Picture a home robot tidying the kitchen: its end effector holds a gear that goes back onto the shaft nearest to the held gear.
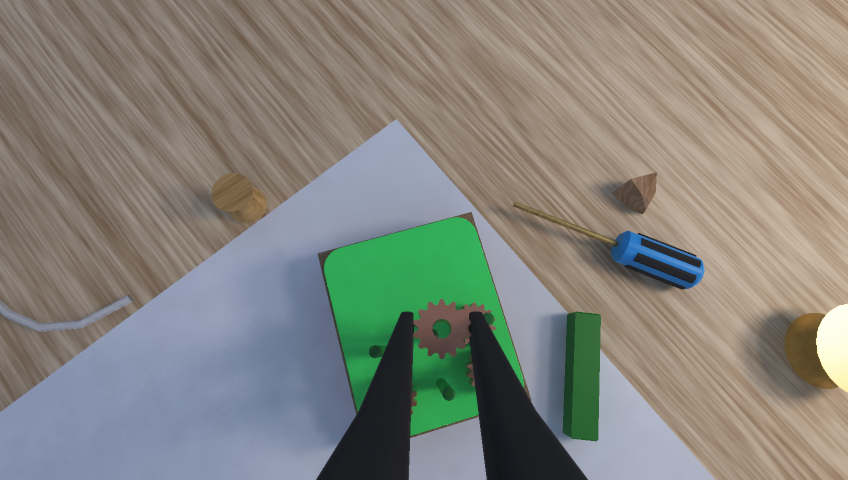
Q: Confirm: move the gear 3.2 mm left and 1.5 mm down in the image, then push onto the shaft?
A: Yes. It's already straight, so go ahead.
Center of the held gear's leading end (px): (440, 330)
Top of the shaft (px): (432, 335)
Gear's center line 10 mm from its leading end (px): (441, 329)
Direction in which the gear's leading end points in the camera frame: [0.00, 0.25, 0.97]
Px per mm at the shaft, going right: 2.4
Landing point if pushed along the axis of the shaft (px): (440, 331)
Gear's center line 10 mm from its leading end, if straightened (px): (442, 330)
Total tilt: 2°
